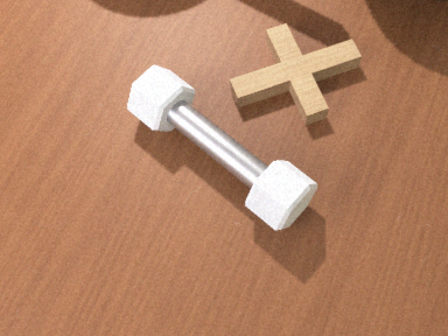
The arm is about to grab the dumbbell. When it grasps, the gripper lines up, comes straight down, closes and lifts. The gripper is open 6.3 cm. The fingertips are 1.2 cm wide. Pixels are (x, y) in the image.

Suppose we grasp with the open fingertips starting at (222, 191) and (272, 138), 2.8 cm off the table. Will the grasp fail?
Yes.
